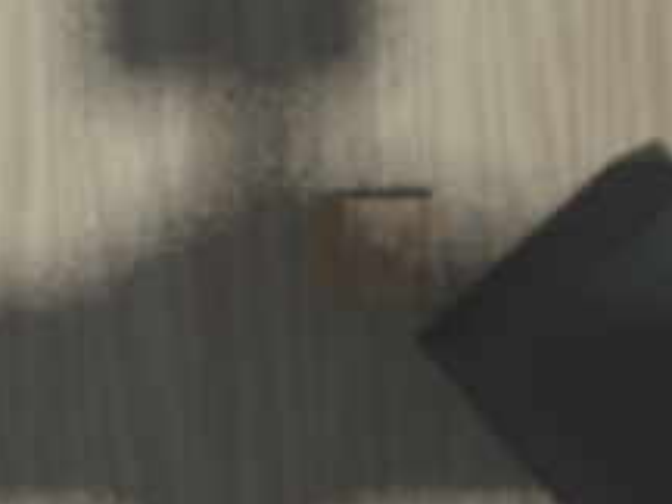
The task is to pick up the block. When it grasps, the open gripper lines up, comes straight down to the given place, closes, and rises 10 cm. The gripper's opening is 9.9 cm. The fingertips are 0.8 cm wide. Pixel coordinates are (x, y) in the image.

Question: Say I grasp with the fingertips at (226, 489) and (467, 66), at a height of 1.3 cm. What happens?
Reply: It's held firmly, and lifts cleanly.
